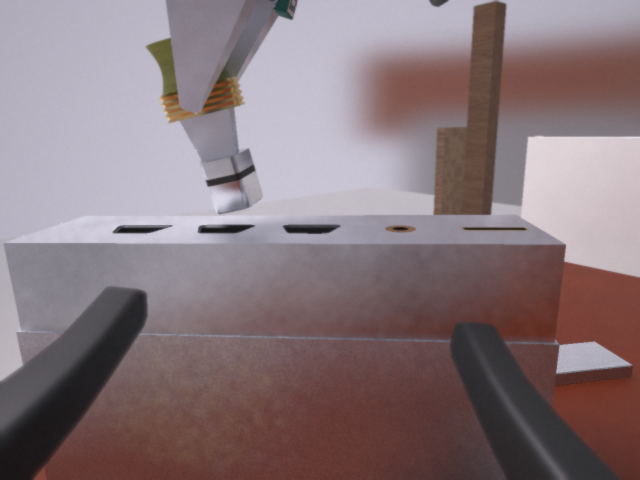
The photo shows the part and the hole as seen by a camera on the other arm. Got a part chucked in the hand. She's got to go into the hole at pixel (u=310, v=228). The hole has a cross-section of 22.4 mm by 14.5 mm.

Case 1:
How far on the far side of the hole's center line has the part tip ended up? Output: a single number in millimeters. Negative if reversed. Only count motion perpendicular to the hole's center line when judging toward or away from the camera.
11.7
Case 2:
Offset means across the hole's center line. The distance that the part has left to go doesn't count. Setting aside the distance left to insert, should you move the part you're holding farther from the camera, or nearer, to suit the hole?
Nearer
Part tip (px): (236, 206)
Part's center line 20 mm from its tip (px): (221, 160)
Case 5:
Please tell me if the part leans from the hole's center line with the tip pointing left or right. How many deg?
13 degrees right
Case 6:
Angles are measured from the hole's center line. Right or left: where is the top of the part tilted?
left
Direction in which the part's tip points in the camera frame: [0.23, 0.90, 0.36]
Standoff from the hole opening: 8.3 mm
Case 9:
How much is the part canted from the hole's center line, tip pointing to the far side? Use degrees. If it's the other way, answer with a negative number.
6
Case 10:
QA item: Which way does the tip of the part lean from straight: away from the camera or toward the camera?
The tip leans 6° away from the camera.
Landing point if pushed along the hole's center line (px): (238, 226)
